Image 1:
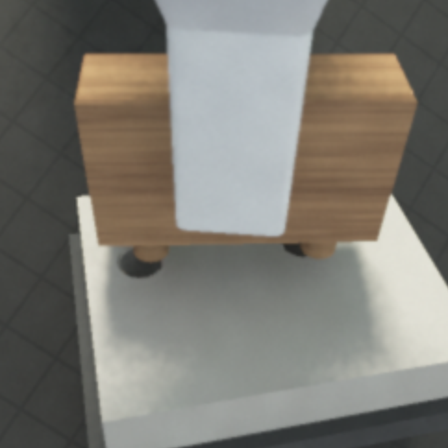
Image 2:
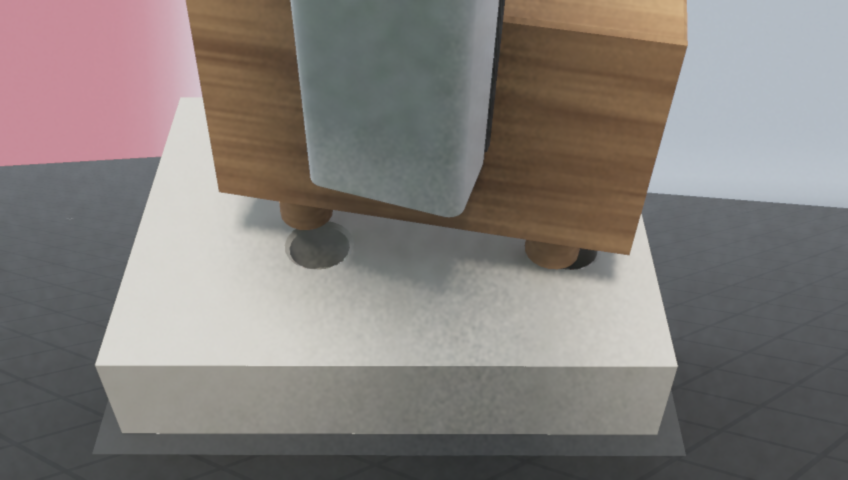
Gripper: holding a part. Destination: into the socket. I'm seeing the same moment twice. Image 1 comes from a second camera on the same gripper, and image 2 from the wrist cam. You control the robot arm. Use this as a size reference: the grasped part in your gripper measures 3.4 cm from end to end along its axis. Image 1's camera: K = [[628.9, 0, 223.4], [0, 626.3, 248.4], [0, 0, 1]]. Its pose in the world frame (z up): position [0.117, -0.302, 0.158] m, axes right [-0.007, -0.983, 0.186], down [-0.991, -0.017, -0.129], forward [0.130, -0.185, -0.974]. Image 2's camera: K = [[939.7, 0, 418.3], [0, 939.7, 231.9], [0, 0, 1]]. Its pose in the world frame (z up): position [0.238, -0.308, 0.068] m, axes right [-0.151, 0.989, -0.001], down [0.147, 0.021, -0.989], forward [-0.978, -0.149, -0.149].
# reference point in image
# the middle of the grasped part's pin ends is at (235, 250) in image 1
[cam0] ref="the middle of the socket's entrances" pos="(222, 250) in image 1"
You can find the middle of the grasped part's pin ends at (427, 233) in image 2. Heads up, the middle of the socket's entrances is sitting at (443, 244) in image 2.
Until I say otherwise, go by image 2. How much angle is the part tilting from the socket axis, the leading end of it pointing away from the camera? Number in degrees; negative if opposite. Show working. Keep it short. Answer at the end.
Leading end at (427, 233)
10 mm back along its center line: (430, 170)
If it were straight, that would be at (427, 168)
The difference has a component of 1.7 px closer to the camera
At about 5.93 px/mm, that's 1.7 / 5.93 = 0.3 mm
Its tail end leans asin(0.3 / 10) = 2° that way, so its leading end points farther from the camera
=> 2

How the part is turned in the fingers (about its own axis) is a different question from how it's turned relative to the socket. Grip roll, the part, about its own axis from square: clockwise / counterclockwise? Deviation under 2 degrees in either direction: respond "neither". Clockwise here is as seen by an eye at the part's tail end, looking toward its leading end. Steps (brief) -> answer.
Across its leading end, its midline runs from (282, 211) to (576, 256)
Square in the fingers, that would run from (289, 199) to (574, 270)
So it's rolled about 7° counterclockwise
=> counterclockwise

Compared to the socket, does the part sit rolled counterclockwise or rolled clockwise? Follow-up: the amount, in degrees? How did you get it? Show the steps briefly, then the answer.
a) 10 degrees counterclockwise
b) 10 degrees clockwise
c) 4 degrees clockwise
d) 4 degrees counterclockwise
Across its leading end, its midline runs from (282, 211) to (576, 256)
Matched to the socket, that would run from (277, 230) to (576, 237)
So it's rolled about 10° clockwise
=> b

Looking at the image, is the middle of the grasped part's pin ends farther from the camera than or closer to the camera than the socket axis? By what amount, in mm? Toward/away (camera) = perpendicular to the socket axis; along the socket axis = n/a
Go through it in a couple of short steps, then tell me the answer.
Image 2: leading end at (427, 233), socket at (443, 244)
Image 1: leading end at (235, 250), socket at (222, 250)
Let g be the gap along the axis, d the offset away from image 2's camera, and s the offset to the right in image 2
s ≈ -1.9 mm
In image 2 it looks 1.3 mm out along the axis: 0.71 g + 0.71 d + 0.01 s = 1.3
In image 1 it looks 0.2 mm out along the axis: 0.68 g - 0.7 d - 0.21 s = 0.2
Solving: g = 0.8 mm, d = 1.1 mm
=> 1.1 mm farther

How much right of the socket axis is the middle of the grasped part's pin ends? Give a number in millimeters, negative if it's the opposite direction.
-1.9
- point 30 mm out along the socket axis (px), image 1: (236, 106)
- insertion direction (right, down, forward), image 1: [-0.07, 0.68, 0.73]
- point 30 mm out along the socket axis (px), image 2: (446, 20)
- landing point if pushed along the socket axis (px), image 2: (427, 238)
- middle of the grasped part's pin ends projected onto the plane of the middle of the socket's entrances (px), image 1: (234, 253)

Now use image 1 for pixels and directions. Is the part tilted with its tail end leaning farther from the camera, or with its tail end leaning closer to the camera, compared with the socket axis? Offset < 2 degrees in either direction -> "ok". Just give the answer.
ok

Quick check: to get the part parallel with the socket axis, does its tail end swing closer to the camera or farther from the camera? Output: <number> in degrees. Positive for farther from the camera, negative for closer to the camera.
-1

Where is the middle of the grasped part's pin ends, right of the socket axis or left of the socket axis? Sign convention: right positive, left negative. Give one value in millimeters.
2.1

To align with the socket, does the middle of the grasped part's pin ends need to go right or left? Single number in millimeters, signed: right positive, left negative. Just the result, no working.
-2.1
